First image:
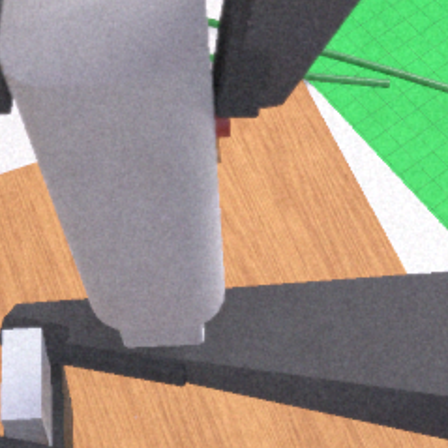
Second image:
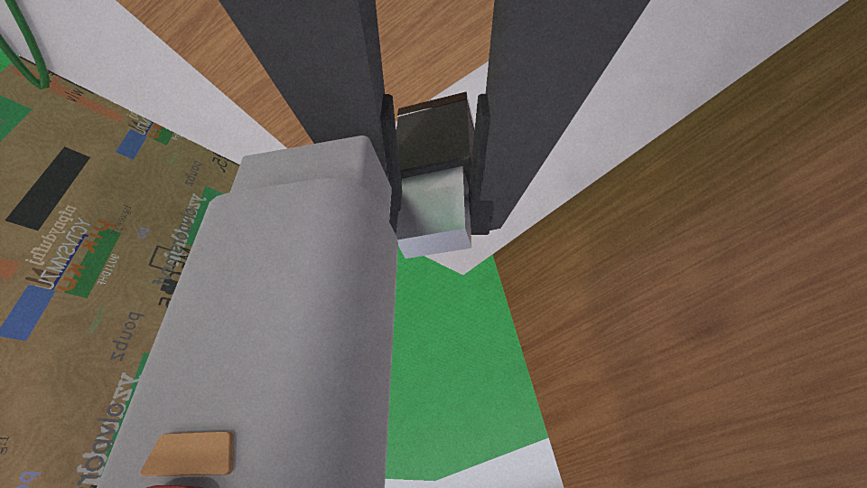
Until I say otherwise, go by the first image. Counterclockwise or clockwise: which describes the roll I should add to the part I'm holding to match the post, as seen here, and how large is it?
Counterclockwise, 4°.
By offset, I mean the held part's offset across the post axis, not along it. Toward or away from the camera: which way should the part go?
Toward the camera
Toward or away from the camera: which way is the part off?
Away from the camera
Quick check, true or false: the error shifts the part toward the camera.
False
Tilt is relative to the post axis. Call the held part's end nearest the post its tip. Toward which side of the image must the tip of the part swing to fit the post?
Left
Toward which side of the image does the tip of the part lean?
Right
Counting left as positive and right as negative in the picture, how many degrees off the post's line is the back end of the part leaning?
6°
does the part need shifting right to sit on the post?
no
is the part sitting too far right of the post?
yes
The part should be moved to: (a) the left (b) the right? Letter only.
a
